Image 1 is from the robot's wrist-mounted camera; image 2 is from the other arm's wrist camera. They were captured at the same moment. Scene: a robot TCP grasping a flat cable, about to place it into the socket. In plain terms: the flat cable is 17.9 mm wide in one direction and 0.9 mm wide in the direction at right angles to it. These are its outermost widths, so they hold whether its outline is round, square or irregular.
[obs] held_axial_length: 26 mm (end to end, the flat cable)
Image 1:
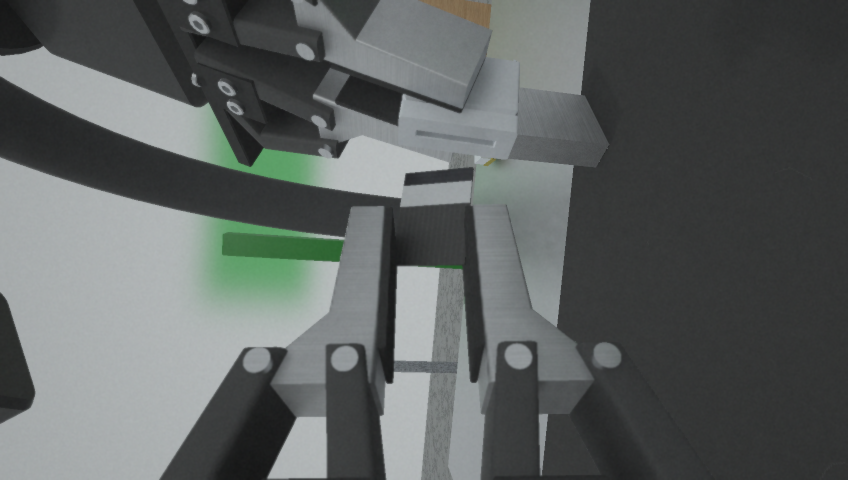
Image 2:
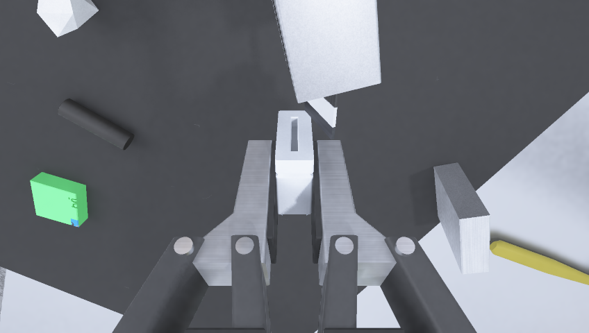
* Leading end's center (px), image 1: (438, 171)
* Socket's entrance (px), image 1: (455, 139)
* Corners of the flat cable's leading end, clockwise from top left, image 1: (405, 173), (472, 166), (473, 168), (406, 175)
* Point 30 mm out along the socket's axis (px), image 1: (443, 251)
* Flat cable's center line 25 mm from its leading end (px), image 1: (427, 262)
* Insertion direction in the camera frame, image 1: [0.11, -0.90, 0.42]
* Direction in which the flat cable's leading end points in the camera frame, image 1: [0.12, -0.90, 0.42]
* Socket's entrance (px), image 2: (294, 132)
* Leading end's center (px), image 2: (318, 123)
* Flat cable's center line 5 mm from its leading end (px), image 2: (319, 108)
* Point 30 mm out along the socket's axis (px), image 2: (294, 34)
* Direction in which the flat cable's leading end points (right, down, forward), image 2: [0.00, 0.77, 0.63]
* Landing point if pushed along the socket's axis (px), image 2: (317, 137)
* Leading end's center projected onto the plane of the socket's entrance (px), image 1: (440, 154)

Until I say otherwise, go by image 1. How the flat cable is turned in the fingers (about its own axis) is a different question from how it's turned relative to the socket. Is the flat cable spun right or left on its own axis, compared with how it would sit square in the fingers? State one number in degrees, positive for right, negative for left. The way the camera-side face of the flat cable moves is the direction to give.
-18

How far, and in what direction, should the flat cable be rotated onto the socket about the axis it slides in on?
23 degrees clockwise

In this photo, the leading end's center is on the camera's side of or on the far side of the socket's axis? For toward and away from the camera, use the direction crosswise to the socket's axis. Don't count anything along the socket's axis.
Far side

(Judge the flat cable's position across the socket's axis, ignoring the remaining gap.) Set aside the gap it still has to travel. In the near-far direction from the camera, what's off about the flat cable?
It's too far from the camera.

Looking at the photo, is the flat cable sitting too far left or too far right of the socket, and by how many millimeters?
Too far left, 3.2 mm

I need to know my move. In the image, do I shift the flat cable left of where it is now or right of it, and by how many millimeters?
Right of it, 3.2 mm
